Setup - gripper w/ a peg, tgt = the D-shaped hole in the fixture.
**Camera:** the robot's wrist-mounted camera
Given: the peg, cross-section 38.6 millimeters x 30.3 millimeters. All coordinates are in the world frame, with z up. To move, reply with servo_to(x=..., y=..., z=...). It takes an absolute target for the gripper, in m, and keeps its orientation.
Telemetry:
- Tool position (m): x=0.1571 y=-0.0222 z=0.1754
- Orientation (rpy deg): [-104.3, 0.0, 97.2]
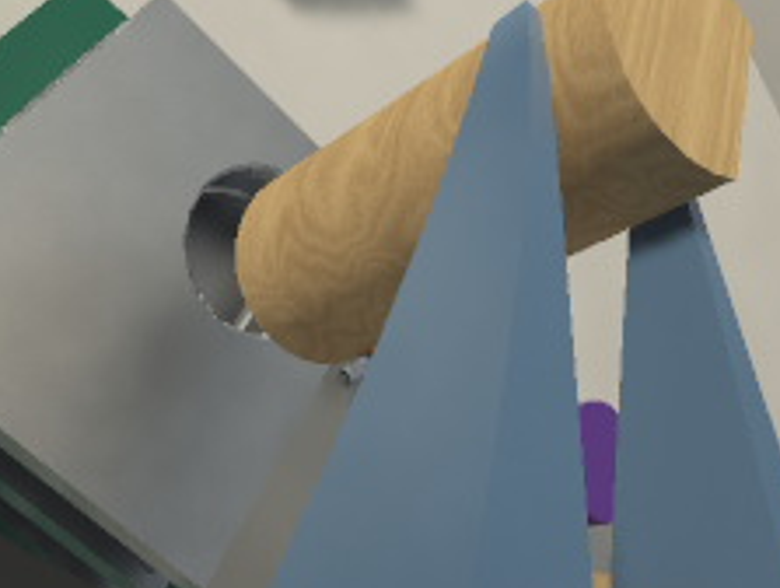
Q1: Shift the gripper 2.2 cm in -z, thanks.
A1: servo_to(x=0.1571, y=-0.0222, z=0.1534)
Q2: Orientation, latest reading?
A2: [-104.3, 0.0, 97.2]
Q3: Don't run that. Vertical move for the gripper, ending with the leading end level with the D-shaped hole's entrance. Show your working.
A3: Now at x=0.1571 y=-0.0222 z=0.1754
Move by x=0.0000 y=0.0000 z=-0.0389
x: 0.1571 + 0.0000 = 0.1571
y: -0.0222 + 0.0000 = -0.0222
z: 0.1754 - 0.0389 = 0.1365
=> servo_to(x=0.1571, y=-0.0222, z=0.1365)
